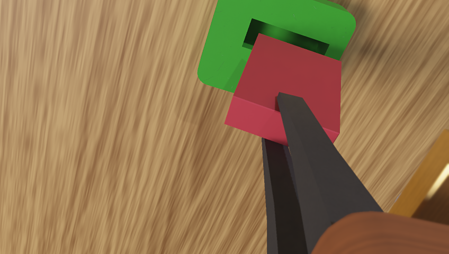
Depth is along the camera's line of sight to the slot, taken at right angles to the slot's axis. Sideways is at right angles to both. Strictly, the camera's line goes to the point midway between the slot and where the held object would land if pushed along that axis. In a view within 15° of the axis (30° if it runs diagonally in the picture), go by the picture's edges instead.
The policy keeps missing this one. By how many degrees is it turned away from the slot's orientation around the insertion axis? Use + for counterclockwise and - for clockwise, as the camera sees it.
3°
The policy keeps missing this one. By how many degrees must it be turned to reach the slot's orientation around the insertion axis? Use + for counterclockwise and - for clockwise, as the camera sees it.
-3°
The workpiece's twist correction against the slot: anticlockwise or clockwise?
The twist correction is clockwise.
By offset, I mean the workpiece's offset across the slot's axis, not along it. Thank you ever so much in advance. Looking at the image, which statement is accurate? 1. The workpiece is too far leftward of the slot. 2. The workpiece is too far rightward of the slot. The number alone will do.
2
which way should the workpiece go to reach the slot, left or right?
left
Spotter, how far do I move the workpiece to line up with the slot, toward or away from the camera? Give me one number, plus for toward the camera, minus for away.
+5.6 mm
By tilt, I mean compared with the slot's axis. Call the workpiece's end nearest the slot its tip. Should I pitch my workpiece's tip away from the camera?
Yes.
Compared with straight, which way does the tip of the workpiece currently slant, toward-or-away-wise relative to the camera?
Toward the camera
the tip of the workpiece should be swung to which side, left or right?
left
